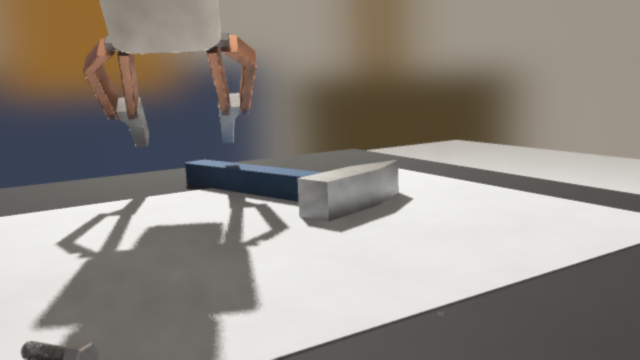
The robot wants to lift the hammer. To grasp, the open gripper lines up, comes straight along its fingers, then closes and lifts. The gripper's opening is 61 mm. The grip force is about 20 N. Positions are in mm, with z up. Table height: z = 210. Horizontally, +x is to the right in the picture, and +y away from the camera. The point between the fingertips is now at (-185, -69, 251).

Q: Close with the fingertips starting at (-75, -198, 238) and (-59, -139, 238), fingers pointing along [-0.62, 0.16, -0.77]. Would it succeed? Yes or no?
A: No
